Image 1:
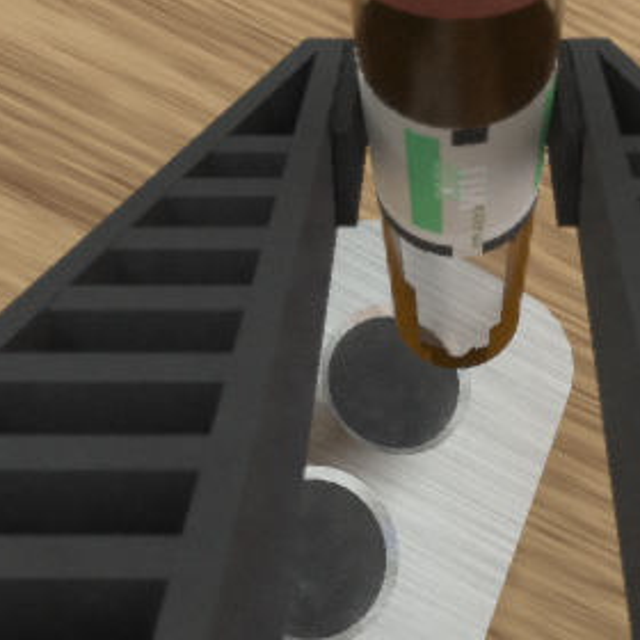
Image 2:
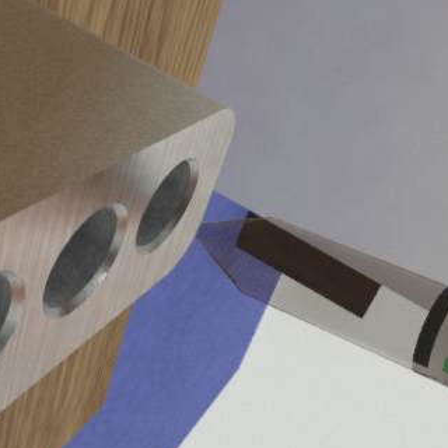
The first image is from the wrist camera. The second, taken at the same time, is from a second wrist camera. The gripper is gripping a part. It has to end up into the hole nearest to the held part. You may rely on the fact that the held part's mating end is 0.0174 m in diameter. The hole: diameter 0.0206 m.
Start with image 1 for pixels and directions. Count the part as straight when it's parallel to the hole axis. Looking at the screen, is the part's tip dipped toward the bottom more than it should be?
No
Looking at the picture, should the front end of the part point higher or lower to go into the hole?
lower
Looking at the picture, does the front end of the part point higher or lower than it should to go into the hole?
higher
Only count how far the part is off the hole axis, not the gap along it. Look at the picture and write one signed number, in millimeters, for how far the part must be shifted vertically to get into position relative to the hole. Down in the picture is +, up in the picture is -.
+3.8 mm
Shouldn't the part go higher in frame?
No
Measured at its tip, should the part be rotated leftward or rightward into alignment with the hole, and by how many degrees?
Leftward, 19°
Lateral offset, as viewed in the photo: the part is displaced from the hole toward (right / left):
Right
